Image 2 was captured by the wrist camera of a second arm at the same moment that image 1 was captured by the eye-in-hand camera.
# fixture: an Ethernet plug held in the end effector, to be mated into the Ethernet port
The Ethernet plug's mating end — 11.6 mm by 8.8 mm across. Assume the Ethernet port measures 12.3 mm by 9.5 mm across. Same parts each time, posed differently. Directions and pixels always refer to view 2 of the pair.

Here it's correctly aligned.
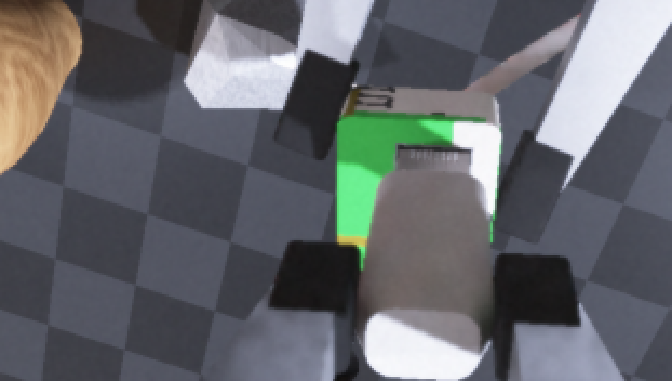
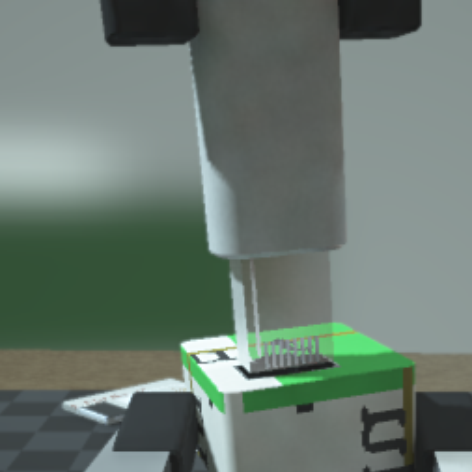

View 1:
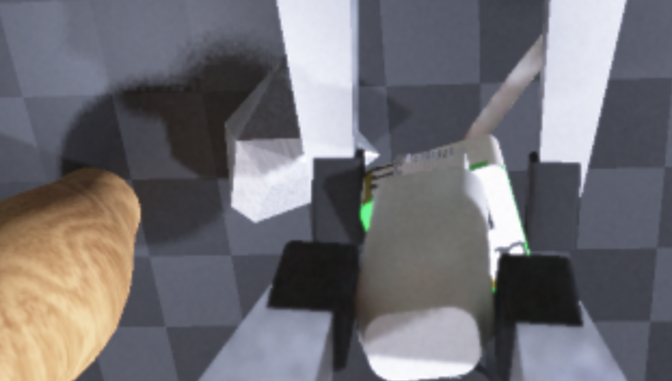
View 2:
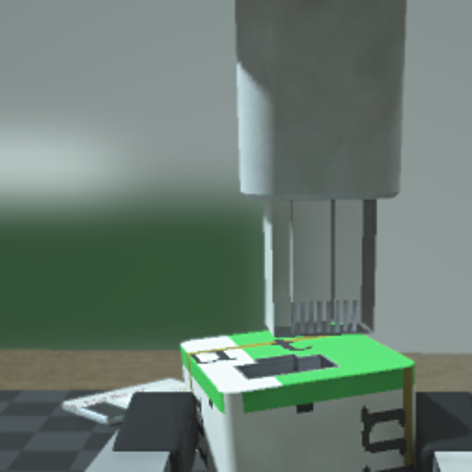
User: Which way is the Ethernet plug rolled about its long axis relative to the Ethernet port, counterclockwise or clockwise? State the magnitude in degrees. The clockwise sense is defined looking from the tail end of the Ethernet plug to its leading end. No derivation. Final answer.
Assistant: clockwise, 9 degrees
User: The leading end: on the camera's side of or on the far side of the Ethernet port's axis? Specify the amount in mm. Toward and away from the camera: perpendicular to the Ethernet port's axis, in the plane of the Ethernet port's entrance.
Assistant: camera's side, 13.0 mm
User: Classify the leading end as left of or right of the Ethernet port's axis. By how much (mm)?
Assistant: right, 4.4 mm

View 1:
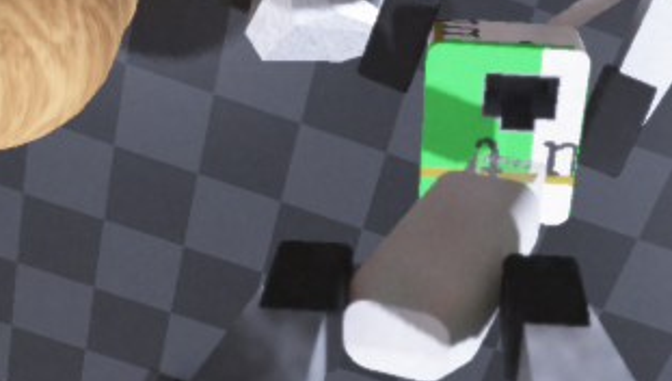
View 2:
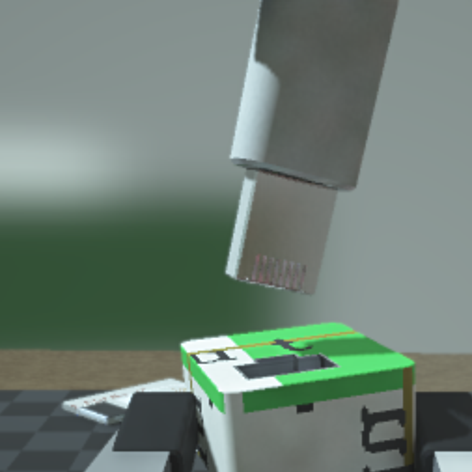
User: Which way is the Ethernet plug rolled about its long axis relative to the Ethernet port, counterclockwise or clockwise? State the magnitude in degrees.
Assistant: 0 degrees
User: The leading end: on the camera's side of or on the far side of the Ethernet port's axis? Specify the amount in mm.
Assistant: far side, 10.2 mm
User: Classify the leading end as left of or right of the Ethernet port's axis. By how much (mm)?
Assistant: left, 1.5 mm

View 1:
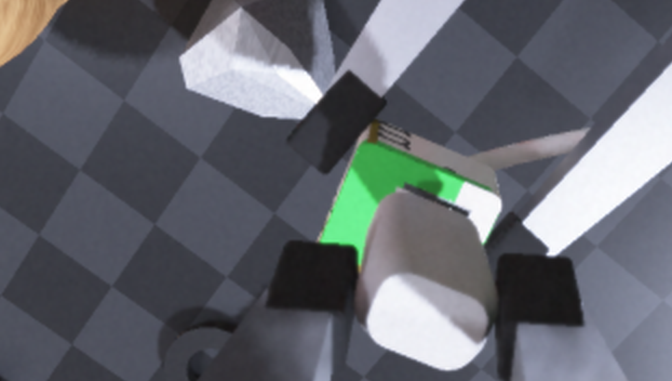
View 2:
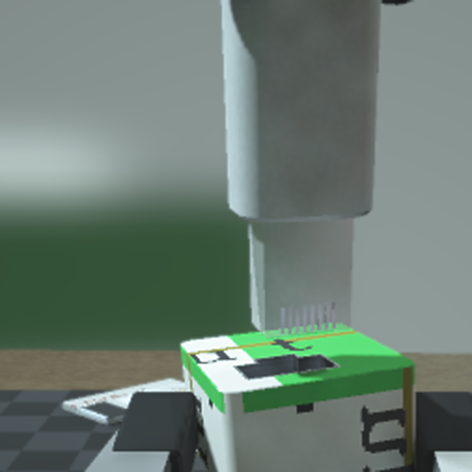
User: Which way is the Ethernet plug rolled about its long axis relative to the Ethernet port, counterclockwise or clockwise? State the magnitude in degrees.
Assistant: 0 degrees
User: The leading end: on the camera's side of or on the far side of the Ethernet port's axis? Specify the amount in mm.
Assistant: camera's side, 0.4 mm
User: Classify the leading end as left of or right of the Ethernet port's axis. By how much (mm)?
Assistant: right, 2.3 mm

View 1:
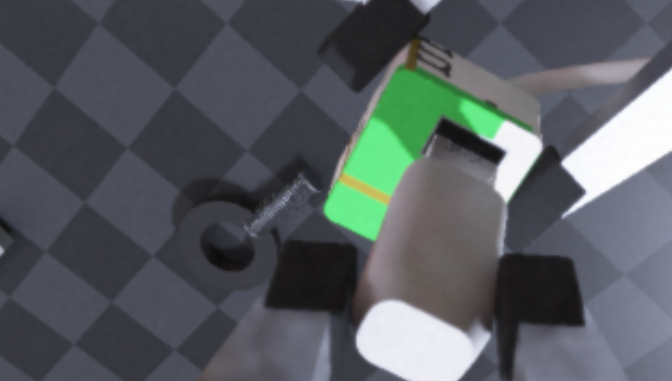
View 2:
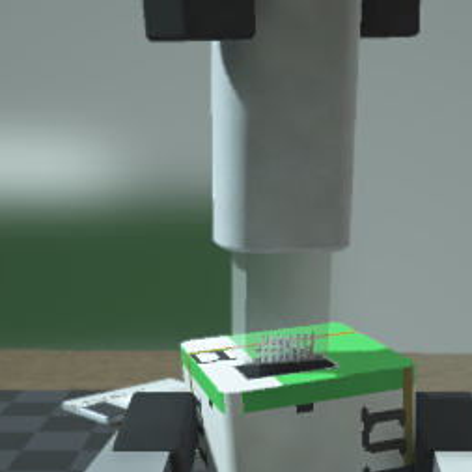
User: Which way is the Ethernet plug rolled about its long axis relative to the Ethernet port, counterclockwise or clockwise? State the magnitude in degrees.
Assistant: counterclockwise, 2 degrees
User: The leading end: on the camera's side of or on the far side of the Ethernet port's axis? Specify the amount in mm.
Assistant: far side, 2.2 mm
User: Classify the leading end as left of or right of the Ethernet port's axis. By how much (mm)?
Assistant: left, 0.8 mm
